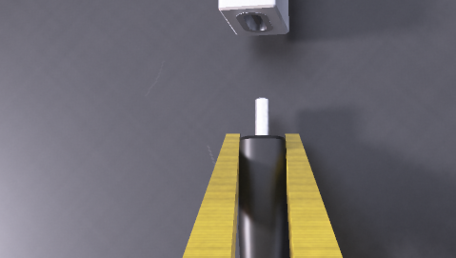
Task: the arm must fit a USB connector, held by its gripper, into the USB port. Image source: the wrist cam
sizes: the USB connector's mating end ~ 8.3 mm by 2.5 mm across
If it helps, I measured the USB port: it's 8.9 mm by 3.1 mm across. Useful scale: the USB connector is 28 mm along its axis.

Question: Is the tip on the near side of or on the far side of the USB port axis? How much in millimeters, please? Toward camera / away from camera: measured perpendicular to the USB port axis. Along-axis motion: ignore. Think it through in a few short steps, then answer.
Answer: Tip at [262, 102], USB port at [255, 22]
Gap along the axis ≈ 12.9 mm
Pushed straight in, it lands at [262, 32]
Its miss has a component of 9.5 px to the far side
Scale that way ≈ 1.75 px/mm
Offset = 9.5 / 1.75 = 5.4 mm
So: Far side, 5.4 mm

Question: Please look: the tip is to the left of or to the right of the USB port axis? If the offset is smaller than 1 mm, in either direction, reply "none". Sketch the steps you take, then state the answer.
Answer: Tip at [262, 102], USB port at [255, 22]
Gap along the axis ≈ 12.9 mm
Pushed straight in, it lands at [262, 32]
Its miss has a component of 7.4 px right
Scale that way ≈ 5.65 px/mm
Offset = 7.4 / 5.65 = 1.3 mm
So: Right

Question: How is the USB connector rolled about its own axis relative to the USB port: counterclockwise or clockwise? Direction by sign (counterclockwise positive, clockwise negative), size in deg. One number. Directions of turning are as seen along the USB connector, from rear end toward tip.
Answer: -10
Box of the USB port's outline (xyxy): [243, 14, 266, 30]
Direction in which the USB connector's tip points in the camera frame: [0.00, -0.95, 0.30]
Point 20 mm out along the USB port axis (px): [254, 137]
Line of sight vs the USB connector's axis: 77 deg
